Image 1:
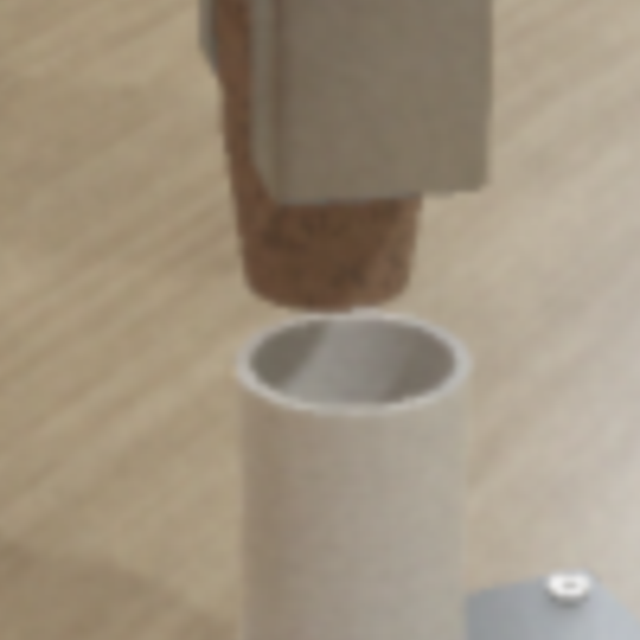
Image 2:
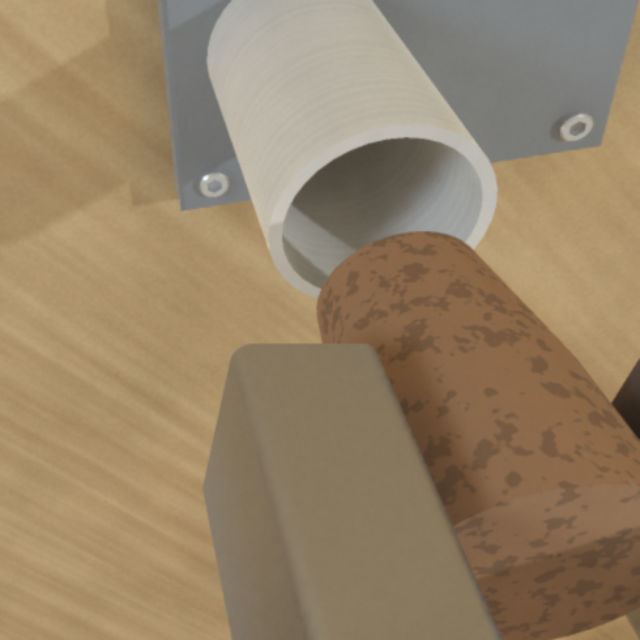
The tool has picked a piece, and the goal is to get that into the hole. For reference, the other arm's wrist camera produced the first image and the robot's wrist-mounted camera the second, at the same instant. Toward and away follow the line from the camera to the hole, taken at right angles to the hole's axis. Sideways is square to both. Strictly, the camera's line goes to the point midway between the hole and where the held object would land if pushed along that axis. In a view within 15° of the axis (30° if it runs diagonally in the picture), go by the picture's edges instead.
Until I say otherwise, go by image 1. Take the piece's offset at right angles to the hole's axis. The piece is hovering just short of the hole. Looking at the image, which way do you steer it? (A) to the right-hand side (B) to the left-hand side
A
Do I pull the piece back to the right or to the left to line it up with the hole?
right
